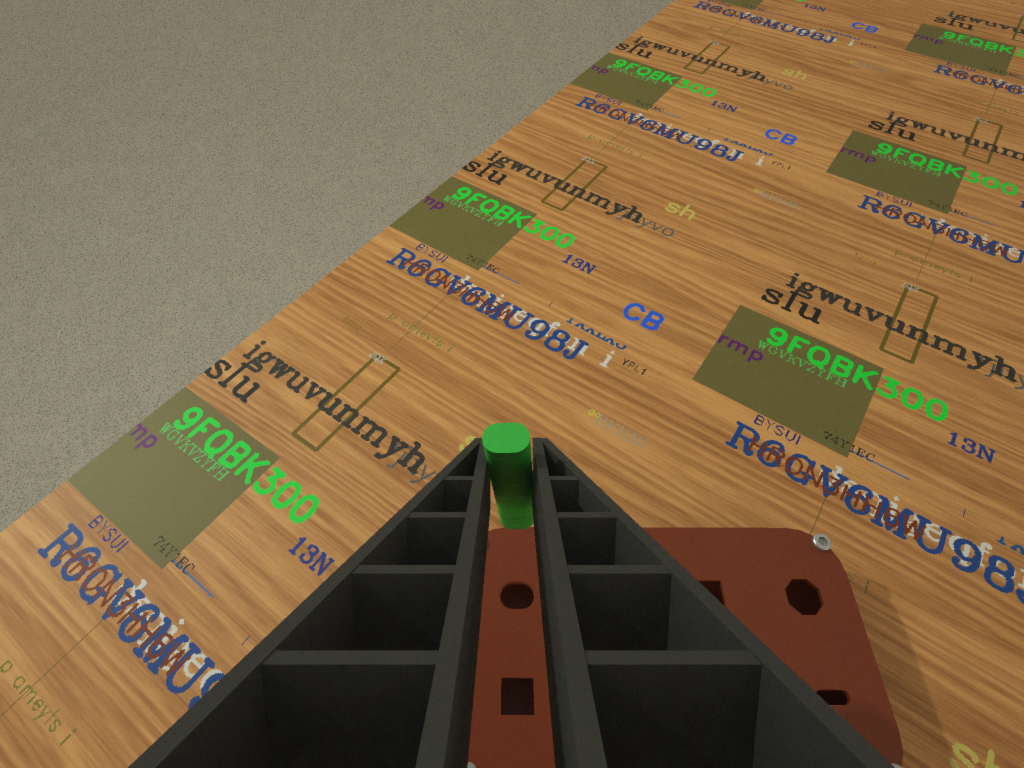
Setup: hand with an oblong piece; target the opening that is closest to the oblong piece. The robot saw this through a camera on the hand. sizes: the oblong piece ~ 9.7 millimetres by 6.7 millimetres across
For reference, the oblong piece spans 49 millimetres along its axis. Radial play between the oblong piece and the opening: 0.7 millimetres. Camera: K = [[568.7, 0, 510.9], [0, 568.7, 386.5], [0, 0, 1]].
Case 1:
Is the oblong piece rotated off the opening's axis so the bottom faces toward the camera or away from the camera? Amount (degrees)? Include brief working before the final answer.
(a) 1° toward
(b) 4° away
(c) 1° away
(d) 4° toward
Bottom at (517, 517)
30 mm back along its center line: (511, 473)
If it were straight, that would be at (518, 466)
The difference has a component of 7.5 px toward the camera
At about 3.94 px/mm, that's 7.5 / 3.94 = 1.9 mm
Its upper end leans asin(1.9 / 30) = 4° that way, so its bottom points away from the camera
Answer: b
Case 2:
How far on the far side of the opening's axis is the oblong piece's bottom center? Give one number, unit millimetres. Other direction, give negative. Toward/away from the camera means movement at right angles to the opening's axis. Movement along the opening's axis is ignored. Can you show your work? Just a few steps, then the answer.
Bottom at (517, 517), opening at (517, 595)
Gap along the axis ≈ 44.7 mm
Pushed straight in, it lands at (516, 568)
Its miss has a component of 27.0 px away from the camera
Scale that way ≈ 3.05 px/mm
Offset = 27.0 / 3.05 = 8.9 mm
Answer: 8.9
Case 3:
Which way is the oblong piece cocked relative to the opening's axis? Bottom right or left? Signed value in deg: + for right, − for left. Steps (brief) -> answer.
Bottom at (517, 517)
30 mm back along its center line: (511, 473)
If it were straight, that would be at (518, 466)
The difference has a component of 6.9 px left
At about 4.37 px/mm, that's 6.9 / 4.37 = 1.6 mm
Its upper end leans asin(1.6 / 30) = 3° that way, so its bottom points right
Answer: 3
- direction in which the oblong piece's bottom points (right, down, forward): [0.05, 0.52, 0.85]
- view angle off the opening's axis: 15°
